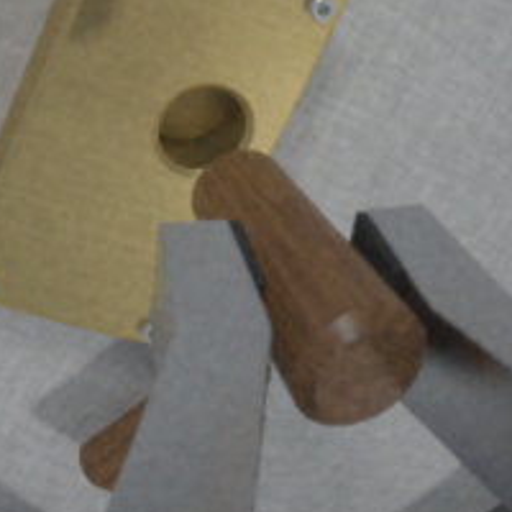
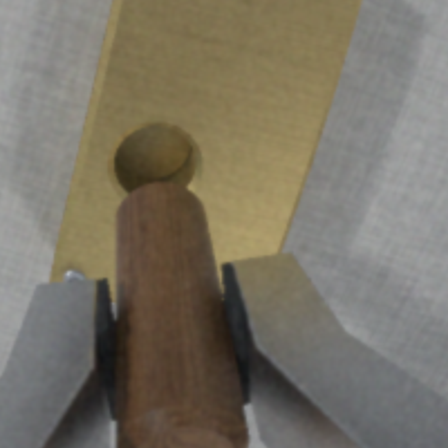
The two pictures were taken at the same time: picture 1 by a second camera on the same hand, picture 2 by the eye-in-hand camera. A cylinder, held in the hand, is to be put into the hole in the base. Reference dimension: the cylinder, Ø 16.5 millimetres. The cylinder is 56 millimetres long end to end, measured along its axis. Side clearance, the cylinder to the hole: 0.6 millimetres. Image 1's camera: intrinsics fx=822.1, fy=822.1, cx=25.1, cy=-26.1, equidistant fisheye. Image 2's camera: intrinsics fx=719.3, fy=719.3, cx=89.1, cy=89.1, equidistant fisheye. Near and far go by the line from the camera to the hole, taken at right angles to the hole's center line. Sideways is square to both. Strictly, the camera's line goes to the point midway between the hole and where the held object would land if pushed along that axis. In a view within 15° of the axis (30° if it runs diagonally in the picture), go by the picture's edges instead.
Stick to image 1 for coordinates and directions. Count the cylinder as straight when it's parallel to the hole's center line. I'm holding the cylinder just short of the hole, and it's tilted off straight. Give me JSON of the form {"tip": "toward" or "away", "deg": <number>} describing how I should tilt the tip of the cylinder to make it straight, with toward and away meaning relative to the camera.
{"tip": "toward", "deg": 6}

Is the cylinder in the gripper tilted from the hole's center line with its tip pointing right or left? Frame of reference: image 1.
Left

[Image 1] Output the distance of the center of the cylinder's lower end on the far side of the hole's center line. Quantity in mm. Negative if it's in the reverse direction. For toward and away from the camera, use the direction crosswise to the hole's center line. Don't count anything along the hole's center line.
-0.1
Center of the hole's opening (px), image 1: [204, 132]
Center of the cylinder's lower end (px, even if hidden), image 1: [236, 191]
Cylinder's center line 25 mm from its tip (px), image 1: [283, 257]
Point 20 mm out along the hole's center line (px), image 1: [230, 181]
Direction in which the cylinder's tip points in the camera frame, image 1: [-0.03, -0.13, 0.99]
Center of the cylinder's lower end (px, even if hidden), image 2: [160, 215]
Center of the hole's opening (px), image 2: [155, 167]
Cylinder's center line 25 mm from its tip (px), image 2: [169, 303]
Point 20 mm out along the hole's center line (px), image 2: [159, 206]
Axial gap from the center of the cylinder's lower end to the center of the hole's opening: 23.6 mm
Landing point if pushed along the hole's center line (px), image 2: [155, 167]
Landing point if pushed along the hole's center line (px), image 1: [204, 131]
